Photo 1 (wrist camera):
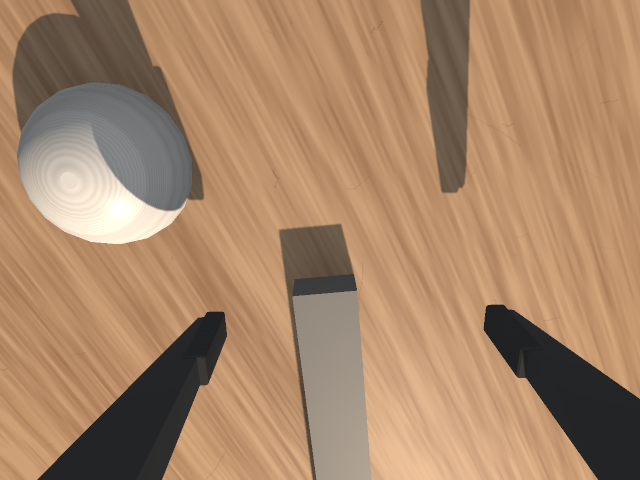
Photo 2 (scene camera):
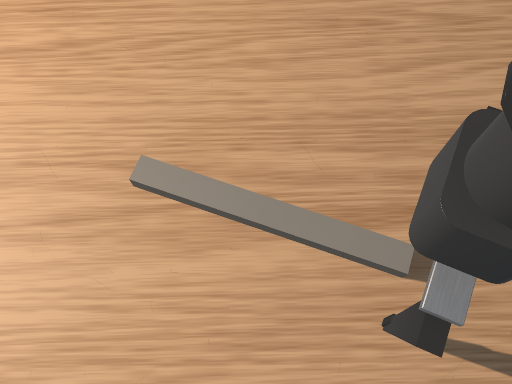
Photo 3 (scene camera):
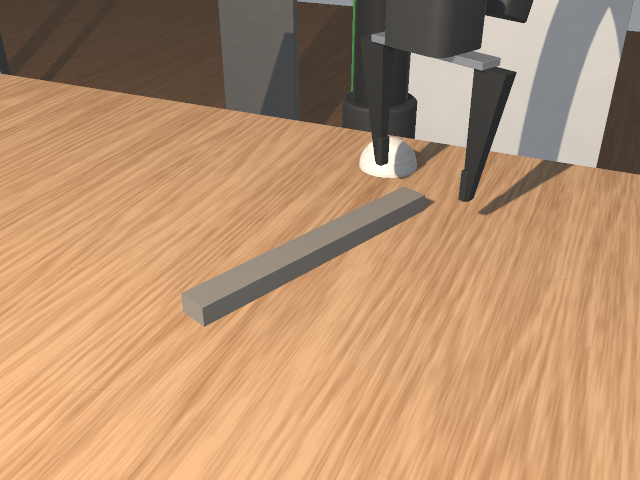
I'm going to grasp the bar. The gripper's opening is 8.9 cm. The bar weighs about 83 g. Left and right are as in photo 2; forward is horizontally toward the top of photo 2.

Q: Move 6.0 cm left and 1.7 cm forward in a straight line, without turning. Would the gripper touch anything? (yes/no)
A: no
